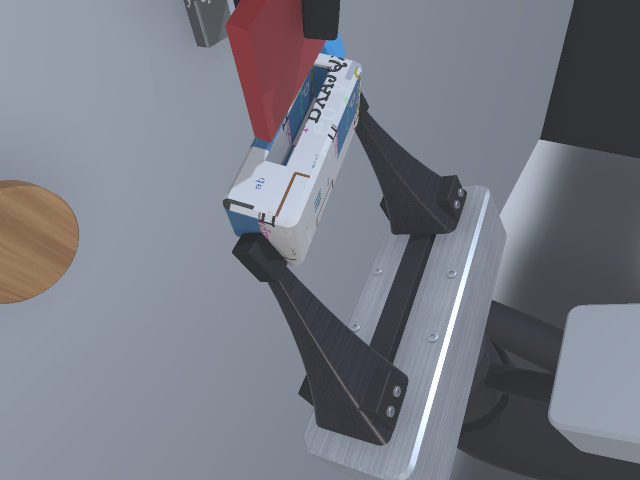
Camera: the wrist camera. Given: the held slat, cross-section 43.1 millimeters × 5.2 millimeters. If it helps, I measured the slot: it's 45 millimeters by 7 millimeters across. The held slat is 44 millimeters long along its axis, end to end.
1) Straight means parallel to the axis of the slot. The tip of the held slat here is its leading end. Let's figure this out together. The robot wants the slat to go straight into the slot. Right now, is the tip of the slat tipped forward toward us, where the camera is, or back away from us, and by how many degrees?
Back away from us, 9.2 degrees.
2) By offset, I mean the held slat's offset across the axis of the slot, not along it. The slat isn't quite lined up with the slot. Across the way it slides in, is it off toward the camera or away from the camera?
toward
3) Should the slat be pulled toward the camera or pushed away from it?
pushed
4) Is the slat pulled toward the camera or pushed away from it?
pulled
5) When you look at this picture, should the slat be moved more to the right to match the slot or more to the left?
right
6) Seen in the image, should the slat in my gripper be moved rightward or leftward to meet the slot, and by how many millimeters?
Rightward, 0.9 mm
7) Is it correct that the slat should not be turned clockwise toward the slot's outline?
Yes
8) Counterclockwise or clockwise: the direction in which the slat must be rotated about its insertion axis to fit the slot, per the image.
counterclockwise
